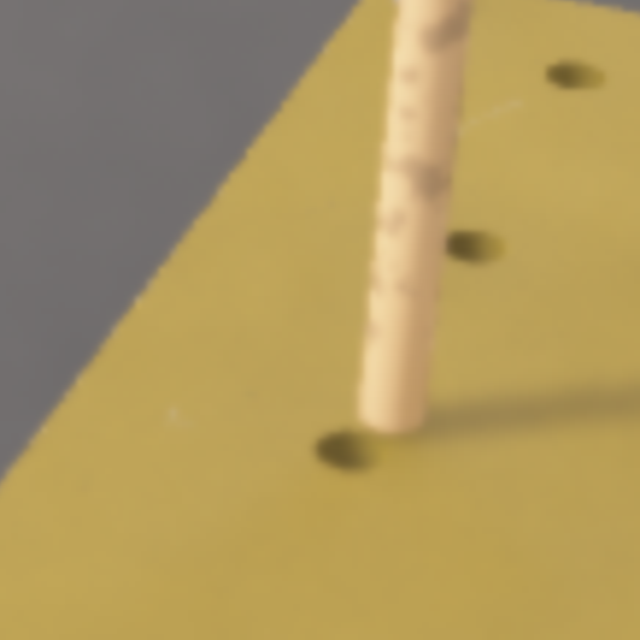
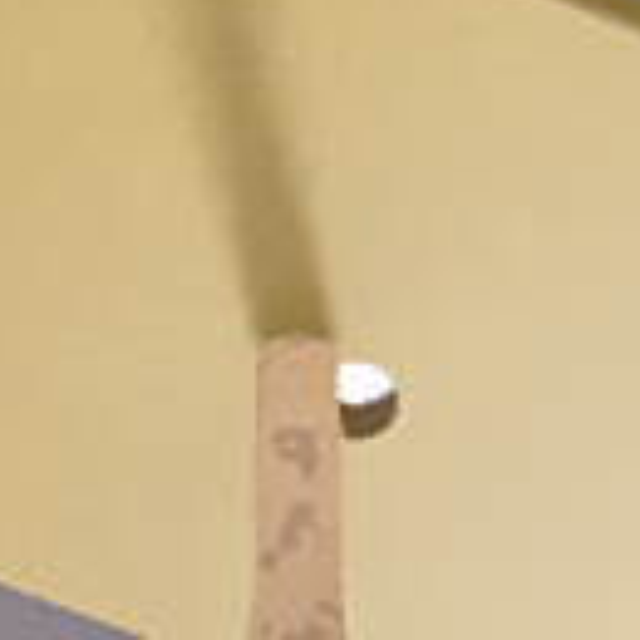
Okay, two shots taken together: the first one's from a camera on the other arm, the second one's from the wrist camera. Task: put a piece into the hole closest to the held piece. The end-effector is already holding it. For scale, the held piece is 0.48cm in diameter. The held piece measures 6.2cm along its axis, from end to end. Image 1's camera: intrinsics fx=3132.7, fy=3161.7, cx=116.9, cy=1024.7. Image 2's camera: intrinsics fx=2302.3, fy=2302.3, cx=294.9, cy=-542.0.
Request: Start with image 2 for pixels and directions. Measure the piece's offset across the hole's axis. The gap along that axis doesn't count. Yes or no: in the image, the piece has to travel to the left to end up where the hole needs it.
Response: No

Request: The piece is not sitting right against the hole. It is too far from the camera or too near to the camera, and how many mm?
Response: Too near to the camera, by 3.2 mm.

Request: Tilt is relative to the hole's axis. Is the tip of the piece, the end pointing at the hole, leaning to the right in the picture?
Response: No
